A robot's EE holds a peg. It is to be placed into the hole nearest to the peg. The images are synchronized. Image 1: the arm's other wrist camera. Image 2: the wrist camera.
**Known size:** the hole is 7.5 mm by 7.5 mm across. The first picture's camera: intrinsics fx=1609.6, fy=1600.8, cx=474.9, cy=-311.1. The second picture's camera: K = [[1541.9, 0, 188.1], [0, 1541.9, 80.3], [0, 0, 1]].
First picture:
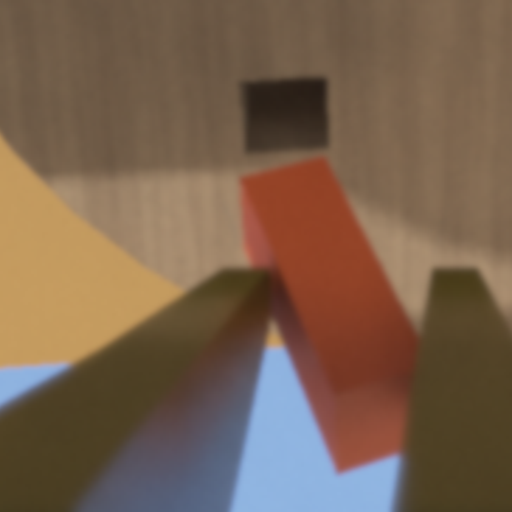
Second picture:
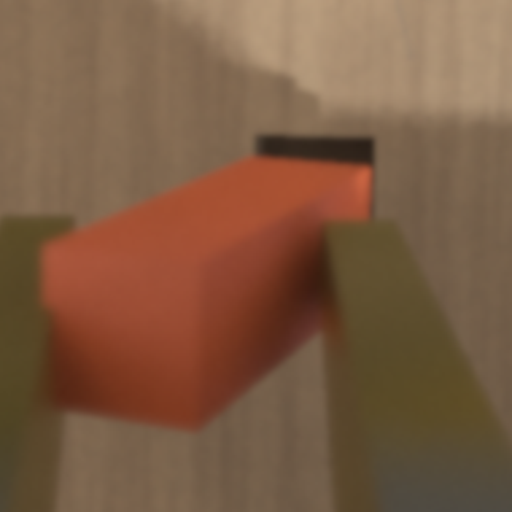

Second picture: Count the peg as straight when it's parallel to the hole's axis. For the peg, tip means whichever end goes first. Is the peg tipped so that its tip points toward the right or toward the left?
Its tip points toward the right.
